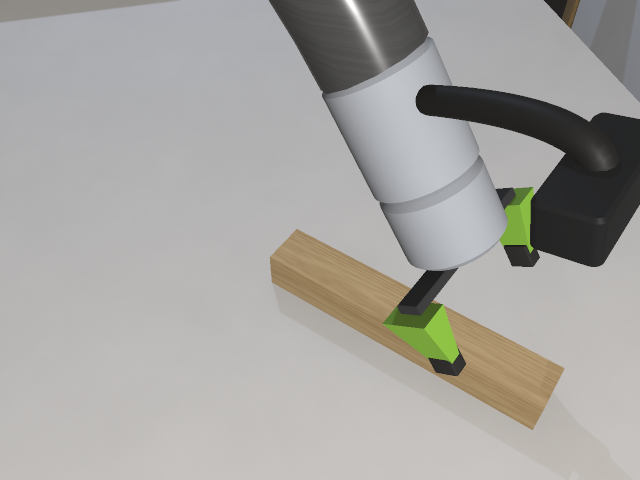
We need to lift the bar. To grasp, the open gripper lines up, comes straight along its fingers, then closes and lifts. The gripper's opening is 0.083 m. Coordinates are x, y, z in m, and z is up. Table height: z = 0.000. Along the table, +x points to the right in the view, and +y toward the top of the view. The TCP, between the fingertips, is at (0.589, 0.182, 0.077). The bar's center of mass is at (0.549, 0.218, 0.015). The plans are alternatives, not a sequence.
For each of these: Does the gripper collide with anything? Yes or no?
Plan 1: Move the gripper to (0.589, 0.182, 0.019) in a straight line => No
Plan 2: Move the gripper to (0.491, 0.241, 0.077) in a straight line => No
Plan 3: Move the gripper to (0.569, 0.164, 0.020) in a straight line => Yes
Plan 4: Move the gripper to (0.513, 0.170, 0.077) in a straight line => No
